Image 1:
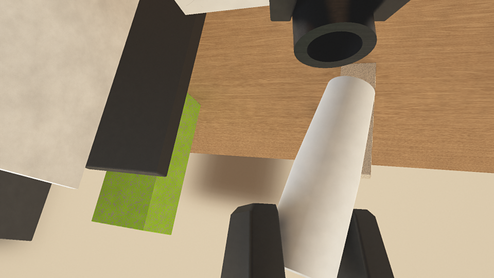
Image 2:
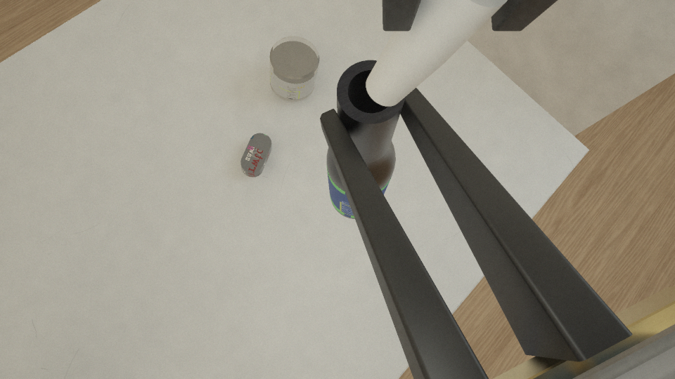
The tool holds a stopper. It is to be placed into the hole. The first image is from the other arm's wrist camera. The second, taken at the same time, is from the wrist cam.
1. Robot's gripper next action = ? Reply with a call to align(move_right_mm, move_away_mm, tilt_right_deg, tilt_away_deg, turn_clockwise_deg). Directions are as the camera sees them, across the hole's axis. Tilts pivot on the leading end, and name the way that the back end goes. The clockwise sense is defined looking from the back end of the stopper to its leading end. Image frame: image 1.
align(-2.8, 6.3, 19, 9, 0)
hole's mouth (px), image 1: (334, 47)
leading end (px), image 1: (350, 90)
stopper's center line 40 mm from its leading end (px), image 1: (296, 270)
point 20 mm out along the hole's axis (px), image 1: (341, 120)
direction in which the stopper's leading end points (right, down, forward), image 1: [0.35, -0.88, 0.33]
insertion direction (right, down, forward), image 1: [0.00, -0.95, 0.30]
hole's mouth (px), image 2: (371, 91)
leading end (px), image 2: (384, 88)
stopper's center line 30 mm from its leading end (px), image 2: (447, 12)
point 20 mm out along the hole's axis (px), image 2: (376, 57)
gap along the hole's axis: 15.3 mm
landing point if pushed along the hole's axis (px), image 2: (379, 111)
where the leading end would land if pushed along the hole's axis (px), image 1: (344, 31)
